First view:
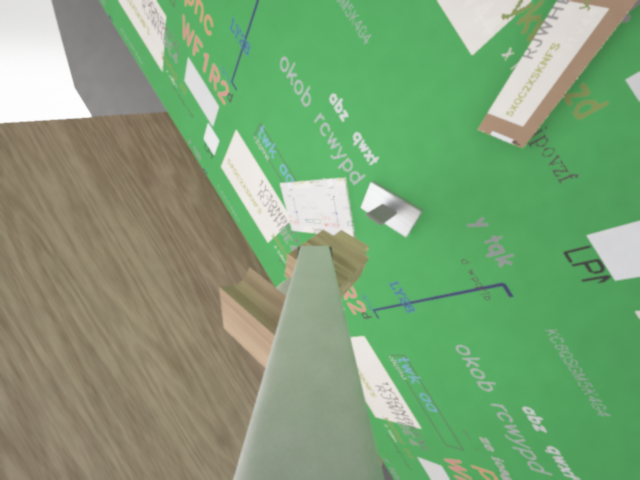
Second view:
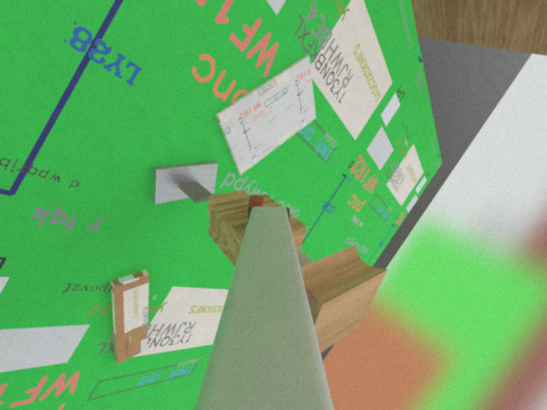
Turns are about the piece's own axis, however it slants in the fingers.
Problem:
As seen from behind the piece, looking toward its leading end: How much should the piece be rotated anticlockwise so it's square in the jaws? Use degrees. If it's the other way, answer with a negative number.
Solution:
12
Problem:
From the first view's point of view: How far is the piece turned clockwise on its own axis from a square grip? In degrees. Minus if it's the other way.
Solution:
12
